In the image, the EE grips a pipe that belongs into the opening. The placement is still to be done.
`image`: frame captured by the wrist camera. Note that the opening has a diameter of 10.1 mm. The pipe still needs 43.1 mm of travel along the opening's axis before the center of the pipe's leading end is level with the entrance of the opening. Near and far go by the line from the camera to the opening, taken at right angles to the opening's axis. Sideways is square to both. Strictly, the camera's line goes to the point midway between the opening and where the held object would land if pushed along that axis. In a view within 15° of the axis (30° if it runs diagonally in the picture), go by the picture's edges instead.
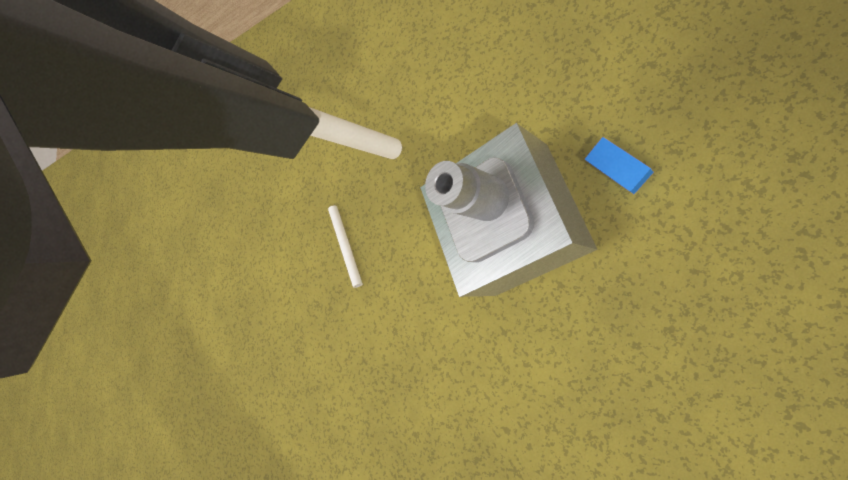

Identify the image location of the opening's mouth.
(443, 183)
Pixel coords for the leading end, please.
(393, 148)
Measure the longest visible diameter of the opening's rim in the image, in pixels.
21
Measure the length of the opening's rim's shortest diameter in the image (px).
17
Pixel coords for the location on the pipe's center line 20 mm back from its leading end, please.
(360, 138)
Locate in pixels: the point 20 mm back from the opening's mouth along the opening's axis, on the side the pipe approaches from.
(418, 174)
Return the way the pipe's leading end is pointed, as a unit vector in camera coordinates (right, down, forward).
[0.54, 0.02, 0.84]
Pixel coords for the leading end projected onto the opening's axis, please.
(384, 162)
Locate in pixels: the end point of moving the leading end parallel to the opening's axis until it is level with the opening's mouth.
(451, 171)
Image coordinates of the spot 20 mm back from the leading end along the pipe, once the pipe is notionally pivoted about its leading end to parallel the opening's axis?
(357, 134)
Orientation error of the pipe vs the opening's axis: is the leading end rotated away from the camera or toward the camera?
away
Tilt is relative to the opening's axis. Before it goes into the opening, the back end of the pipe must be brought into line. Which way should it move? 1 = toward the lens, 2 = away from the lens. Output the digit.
2
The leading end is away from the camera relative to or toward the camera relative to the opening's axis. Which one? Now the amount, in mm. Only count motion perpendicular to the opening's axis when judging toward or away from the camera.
2.1 mm toward
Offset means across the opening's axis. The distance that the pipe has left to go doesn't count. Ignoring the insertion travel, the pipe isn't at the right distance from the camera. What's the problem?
It's too close to the camera.
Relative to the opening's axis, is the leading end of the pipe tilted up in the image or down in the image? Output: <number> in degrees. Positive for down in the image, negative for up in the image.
-2
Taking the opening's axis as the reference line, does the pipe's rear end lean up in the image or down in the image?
down
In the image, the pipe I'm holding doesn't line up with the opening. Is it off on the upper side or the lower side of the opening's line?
upper
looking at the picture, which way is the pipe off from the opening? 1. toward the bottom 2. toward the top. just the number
2
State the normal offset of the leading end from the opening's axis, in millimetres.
6.8
